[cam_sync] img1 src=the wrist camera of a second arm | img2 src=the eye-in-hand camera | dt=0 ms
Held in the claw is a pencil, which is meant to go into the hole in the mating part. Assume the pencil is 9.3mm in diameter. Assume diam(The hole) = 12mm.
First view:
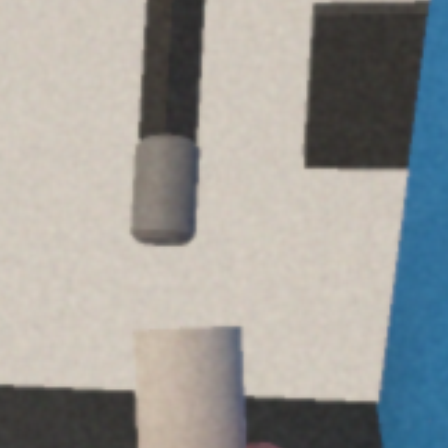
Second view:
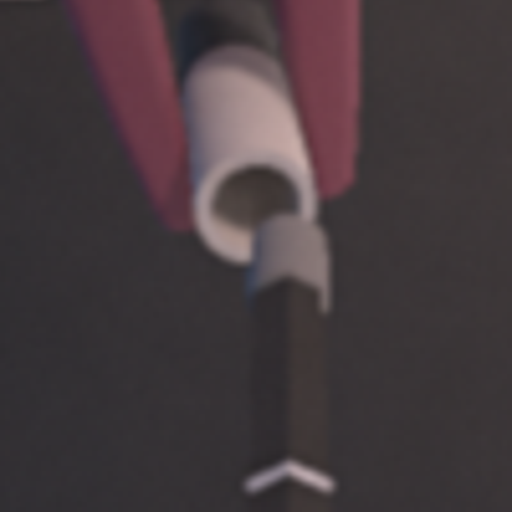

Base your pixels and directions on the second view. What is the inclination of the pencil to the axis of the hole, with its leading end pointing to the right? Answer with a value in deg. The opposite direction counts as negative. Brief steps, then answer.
Leading end at [288, 244]
30 mm back along its center line: [288, 383]
If it were straight, that would be at [313, 361]
The difference has a component of 28.7 px to the left
At about 9.15 px/mm, that's 28.7 / 9.15 = 3.1 mm
Its back end leans asin(3.1 / 30) = 6° that way, so its leading end points to the right
Final answer: 6
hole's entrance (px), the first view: [187, 328]
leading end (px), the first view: [162, 242]
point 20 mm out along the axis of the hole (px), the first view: [181, 187]
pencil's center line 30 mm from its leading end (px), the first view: [174, 34]
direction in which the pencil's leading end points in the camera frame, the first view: [-0.06, 1.00, -0.03]
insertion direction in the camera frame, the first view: [0.05, 1.00, 0.04]
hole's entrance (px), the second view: [256, 207]
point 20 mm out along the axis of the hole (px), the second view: [269, 276]
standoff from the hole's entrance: 12.4 mm
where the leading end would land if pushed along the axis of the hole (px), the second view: [279, 203]
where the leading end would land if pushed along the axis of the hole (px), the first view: [166, 329]
